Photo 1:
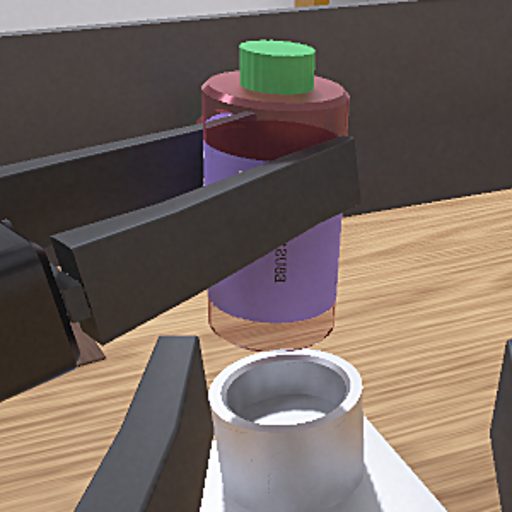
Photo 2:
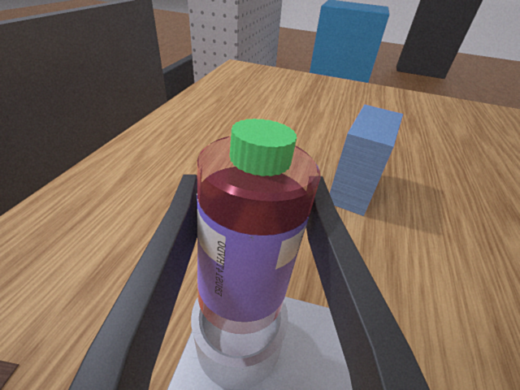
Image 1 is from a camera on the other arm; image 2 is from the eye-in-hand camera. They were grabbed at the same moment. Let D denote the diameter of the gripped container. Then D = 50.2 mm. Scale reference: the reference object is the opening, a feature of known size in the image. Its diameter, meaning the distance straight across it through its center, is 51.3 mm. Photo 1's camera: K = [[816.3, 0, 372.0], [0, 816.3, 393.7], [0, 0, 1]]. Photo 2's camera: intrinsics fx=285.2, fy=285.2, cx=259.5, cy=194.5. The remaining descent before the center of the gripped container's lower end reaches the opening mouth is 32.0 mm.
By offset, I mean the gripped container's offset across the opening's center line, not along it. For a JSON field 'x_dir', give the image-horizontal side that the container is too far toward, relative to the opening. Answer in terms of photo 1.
left

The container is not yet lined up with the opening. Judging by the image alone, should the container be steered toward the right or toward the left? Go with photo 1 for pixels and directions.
Toward the right

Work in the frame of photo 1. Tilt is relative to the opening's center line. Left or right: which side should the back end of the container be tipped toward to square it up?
Left

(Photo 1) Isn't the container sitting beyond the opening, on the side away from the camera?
No

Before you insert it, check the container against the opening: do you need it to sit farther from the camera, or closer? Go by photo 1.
Farther
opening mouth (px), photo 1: (285, 387)
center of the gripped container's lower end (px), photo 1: (271, 323)
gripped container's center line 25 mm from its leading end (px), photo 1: (273, 266)
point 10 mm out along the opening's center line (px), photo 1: (284, 367)
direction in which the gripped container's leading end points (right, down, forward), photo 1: [-0.08, 0.84, 0.54]
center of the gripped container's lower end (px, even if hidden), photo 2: (240, 294)
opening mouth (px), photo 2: (240, 314)
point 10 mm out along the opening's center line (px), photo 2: (240, 306)
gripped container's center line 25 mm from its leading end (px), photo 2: (244, 266)
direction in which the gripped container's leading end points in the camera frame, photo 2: [-0.13, 0.80, 0.59]
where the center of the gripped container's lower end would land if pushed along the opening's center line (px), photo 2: (239, 319)
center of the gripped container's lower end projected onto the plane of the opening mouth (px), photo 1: (278, 390)
